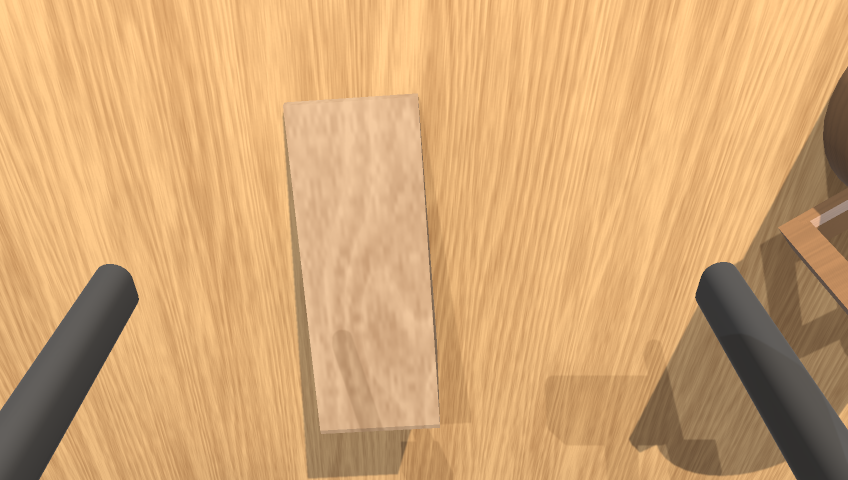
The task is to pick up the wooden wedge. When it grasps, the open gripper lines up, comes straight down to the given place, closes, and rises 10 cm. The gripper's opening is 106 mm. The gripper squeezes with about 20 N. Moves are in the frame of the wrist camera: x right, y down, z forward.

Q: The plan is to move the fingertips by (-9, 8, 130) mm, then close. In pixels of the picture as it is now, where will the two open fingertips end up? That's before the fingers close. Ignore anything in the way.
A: (263, 279) and (532, 278)

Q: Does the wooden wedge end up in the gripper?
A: Yes.

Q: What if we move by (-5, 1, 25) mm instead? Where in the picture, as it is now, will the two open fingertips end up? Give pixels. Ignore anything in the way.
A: (166, 278) and (628, 276)

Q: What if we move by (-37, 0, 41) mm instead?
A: (64, 271) and (480, 270)

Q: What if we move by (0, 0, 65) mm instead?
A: (238, 267) and (600, 266)

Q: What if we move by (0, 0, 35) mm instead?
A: (202, 272) and (635, 271)

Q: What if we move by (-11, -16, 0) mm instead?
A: (81, 199) and (639, 197)

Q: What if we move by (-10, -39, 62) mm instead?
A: (201, 132) and (568, 131)

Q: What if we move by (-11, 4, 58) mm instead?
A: (192, 284) and (567, 282)
